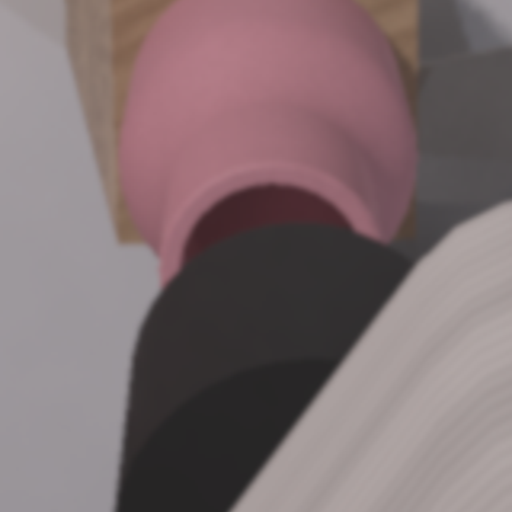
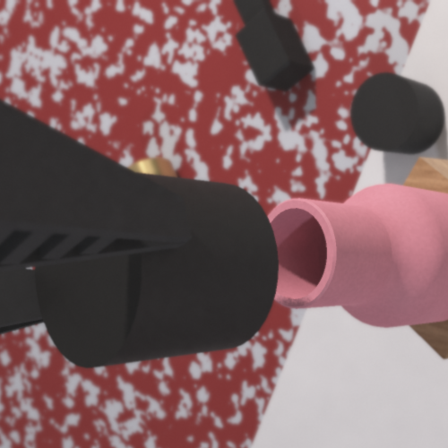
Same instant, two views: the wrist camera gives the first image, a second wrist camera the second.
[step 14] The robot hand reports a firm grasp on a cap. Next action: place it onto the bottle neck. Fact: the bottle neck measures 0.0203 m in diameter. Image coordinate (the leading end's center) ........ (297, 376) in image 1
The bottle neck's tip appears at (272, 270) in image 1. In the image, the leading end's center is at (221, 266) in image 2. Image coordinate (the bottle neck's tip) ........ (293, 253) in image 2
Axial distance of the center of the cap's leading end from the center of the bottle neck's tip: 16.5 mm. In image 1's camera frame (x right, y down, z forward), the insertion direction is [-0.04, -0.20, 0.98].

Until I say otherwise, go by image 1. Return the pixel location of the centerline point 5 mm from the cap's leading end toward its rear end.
(299, 408)
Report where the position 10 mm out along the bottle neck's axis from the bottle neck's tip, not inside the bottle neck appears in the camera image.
(274, 321)
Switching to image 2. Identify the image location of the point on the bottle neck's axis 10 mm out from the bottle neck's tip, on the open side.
(251, 252)
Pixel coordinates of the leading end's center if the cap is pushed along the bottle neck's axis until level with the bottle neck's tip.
(294, 266)
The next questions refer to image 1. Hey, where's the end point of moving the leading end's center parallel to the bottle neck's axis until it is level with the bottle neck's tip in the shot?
(291, 287)
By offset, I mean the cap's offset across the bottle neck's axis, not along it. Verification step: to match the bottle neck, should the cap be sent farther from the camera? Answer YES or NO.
NO
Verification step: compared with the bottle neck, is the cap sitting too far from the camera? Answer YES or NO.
YES
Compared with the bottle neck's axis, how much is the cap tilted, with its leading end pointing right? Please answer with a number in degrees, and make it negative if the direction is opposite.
0
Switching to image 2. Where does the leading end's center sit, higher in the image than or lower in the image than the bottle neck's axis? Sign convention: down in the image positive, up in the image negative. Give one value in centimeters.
0.2
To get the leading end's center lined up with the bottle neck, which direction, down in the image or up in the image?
Up
